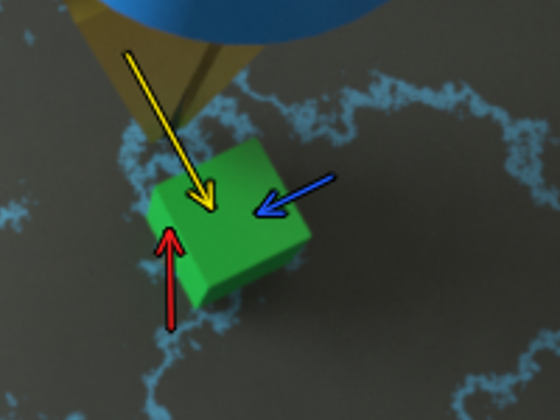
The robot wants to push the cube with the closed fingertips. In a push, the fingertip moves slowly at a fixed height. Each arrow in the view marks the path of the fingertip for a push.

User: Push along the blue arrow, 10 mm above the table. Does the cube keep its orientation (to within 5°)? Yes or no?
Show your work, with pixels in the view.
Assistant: The push goes from [332, 176] to [259, 213].
In the view, it goes mostly left.
The center of mass is at [224, 226].
The push's line passes through the center of mass.
Pushing left, through the center of mass, slides it with almost no turn.
Answer: Yes
